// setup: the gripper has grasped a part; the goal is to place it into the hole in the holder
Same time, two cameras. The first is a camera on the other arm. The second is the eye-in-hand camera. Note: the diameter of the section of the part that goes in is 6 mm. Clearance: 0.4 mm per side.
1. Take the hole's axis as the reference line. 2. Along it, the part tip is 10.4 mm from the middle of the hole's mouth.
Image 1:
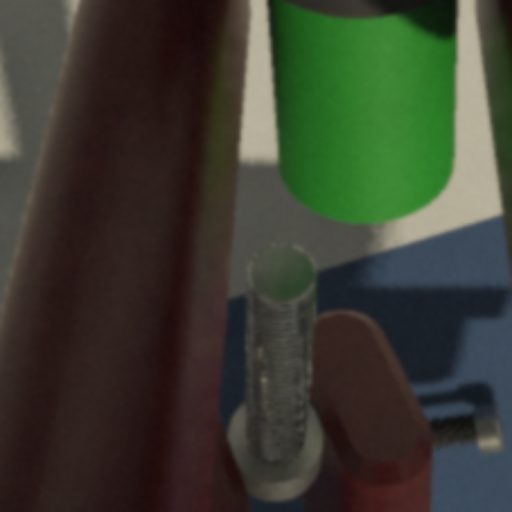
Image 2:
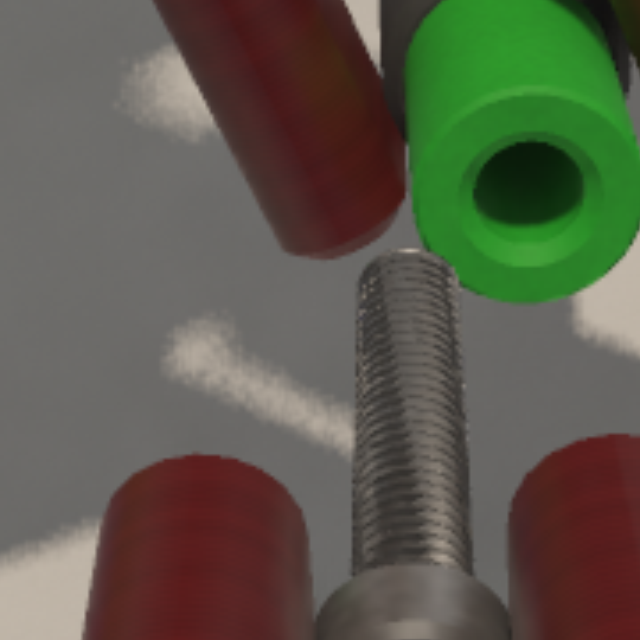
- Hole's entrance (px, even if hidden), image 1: (366,160)
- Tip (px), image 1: (282,272)
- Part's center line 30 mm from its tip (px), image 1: (275,444)
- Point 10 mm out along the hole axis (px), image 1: (368,245)
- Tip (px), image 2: (408,288)
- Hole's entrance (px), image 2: (530,200)
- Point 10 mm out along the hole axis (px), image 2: (543,271)
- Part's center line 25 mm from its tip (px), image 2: (412,588)
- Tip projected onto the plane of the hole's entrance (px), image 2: (404,213)
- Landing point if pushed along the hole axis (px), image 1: (275,183)
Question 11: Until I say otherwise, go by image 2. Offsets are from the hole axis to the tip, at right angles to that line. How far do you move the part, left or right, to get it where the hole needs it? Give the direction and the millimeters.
7.7 mm right
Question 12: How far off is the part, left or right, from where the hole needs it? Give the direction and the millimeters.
7.7 mm left
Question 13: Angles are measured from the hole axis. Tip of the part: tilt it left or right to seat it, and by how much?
Left by 2°
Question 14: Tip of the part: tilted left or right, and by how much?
Right by 2°
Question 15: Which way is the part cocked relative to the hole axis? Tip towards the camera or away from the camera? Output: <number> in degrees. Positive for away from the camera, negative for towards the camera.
-9
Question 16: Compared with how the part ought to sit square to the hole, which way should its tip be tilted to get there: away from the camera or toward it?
Away from the camera
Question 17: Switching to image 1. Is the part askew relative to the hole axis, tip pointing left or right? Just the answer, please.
Right
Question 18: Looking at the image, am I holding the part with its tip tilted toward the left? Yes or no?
No
